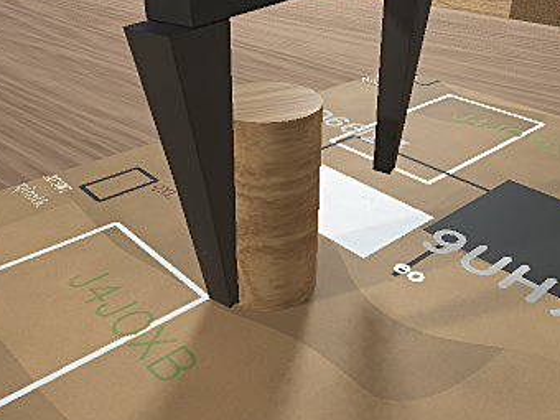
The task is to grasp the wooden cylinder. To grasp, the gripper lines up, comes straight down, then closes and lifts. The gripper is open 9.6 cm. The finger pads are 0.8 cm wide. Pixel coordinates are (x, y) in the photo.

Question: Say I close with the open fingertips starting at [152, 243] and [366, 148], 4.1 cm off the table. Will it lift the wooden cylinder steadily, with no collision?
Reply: Yes
